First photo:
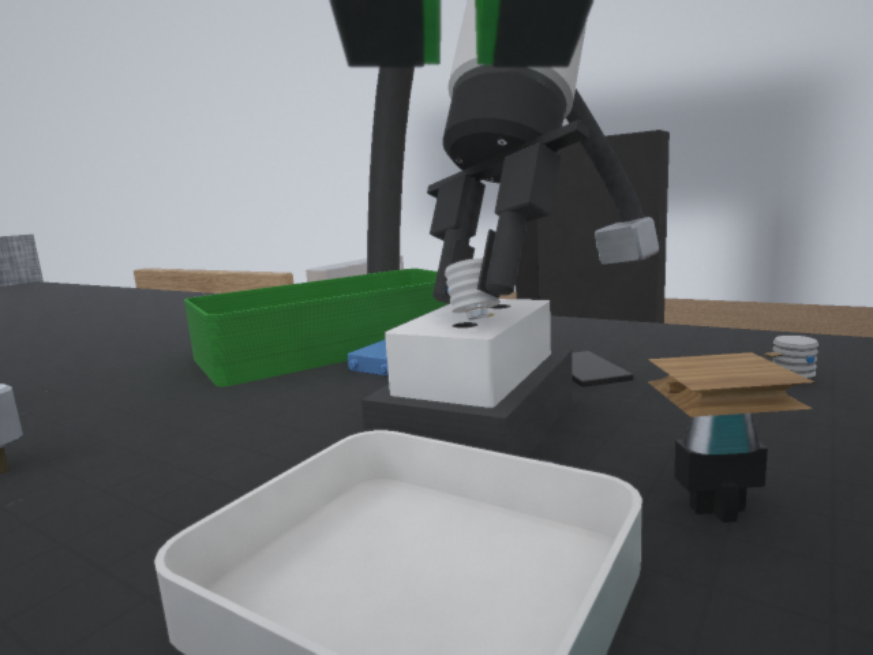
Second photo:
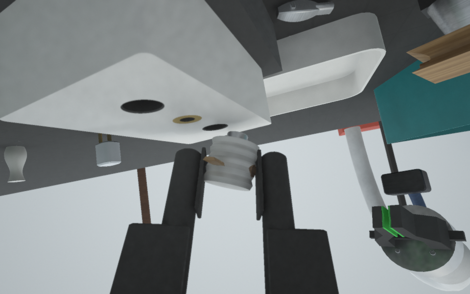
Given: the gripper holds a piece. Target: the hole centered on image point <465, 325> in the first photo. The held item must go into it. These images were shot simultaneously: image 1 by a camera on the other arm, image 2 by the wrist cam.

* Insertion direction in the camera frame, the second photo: [-0.16, -0.98, 0.13]
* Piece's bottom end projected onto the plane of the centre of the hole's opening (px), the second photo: [236, 124]
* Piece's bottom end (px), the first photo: [478, 317]

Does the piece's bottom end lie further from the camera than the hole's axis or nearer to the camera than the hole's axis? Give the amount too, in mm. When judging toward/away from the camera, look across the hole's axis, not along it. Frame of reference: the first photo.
Nearer, 9 mm

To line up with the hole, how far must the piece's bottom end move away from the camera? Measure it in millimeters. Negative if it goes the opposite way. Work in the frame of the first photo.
+9
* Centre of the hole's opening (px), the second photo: [215, 127]
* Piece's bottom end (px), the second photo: [237, 134]
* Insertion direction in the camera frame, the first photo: [0.06, 0.97, 0.22]
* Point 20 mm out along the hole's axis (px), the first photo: [463, 287]
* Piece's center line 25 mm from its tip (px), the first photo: [469, 269]
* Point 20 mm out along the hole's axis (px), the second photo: [220, 164]

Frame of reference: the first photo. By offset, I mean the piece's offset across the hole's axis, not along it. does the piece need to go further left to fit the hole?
yes
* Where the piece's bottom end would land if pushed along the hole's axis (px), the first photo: [478, 328]

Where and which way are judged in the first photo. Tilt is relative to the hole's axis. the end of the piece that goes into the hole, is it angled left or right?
right

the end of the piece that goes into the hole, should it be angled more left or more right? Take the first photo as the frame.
left
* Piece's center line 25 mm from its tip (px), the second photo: [227, 181]

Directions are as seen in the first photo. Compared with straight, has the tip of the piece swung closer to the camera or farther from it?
closer

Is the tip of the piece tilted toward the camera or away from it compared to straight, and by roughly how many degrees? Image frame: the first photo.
Toward the camera, 21°
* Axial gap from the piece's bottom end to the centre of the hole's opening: 6 mm

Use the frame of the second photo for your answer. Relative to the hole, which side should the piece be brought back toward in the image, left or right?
Left
